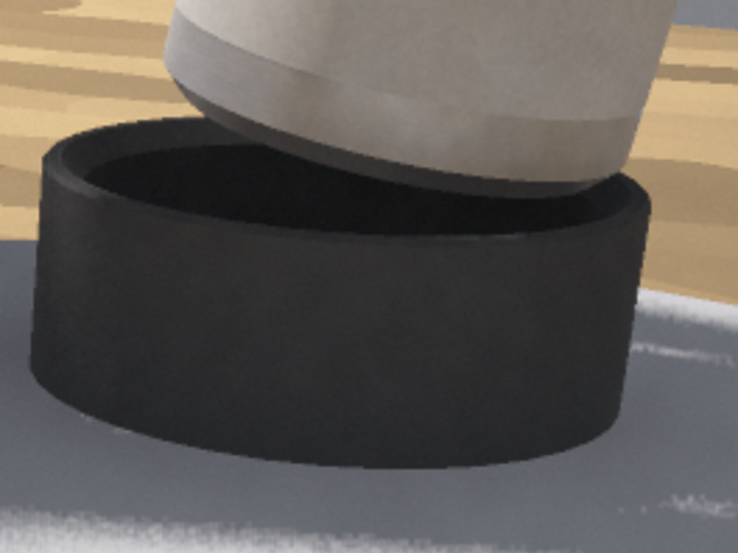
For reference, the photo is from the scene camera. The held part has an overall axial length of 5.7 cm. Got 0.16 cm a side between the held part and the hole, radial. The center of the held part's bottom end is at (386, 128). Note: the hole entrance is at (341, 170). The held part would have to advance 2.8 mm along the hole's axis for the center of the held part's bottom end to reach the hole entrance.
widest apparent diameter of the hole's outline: 520 px
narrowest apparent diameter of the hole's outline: 102 px
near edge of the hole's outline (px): (333, 226)
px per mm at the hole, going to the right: 12.6
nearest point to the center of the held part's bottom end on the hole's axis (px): (345, 136)
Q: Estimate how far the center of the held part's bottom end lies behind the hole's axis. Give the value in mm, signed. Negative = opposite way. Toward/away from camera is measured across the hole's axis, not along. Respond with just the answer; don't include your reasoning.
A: 4.7
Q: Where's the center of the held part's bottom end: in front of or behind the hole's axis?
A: behind
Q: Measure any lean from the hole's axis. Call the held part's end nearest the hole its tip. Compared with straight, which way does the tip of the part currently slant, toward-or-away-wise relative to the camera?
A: Away from the camera
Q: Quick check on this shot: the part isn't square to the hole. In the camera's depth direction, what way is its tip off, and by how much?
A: Away from the camera, 3°
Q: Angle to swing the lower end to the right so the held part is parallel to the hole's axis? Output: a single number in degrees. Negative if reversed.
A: 8
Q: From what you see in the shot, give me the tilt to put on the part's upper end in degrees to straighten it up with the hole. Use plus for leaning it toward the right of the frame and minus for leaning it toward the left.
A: -8°
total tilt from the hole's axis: 9 degrees
